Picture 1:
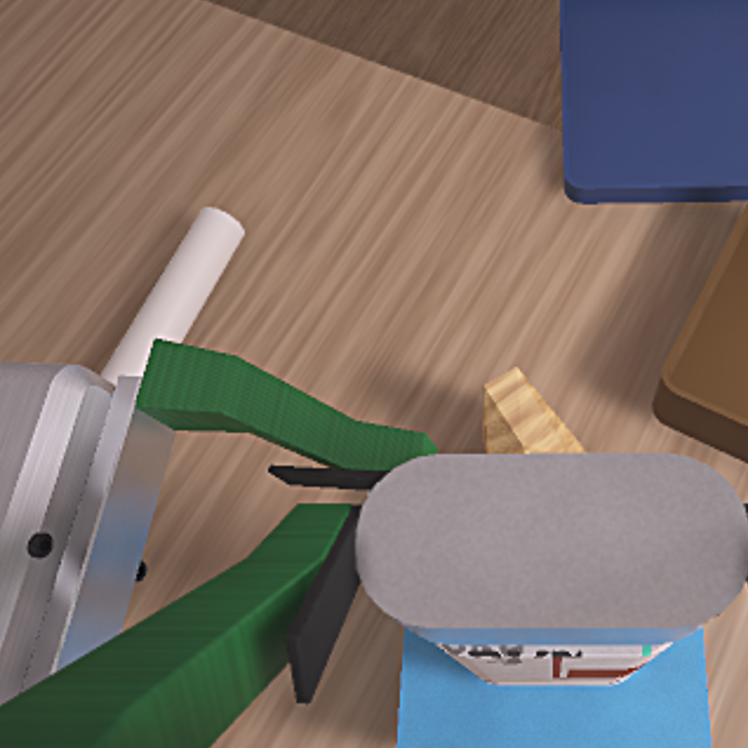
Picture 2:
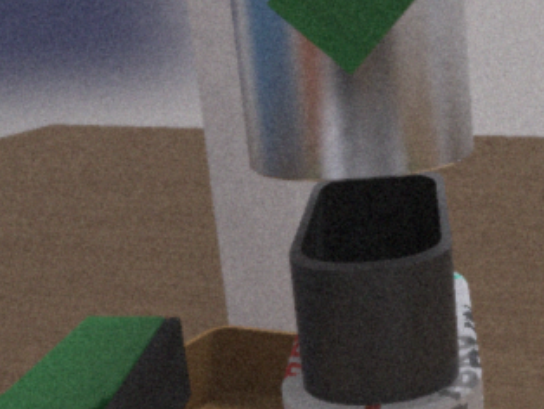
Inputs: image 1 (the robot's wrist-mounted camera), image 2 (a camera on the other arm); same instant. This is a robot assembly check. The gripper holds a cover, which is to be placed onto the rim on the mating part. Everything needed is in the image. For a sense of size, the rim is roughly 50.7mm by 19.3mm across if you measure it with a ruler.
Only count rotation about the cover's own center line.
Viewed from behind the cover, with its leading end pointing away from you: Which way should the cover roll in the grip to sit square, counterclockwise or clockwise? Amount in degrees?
0°
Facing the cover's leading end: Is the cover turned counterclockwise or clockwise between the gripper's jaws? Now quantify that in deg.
0°
